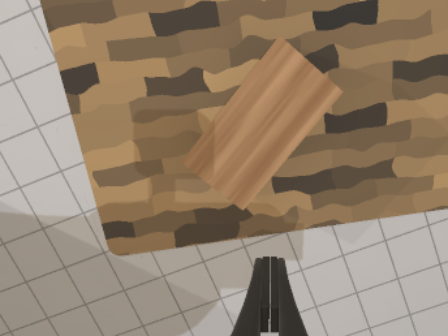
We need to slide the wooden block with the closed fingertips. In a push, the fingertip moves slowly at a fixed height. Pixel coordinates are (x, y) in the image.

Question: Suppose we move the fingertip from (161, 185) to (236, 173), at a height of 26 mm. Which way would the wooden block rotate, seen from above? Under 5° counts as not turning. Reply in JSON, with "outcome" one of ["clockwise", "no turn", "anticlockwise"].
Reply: {"outcome": "anticlockwise"}
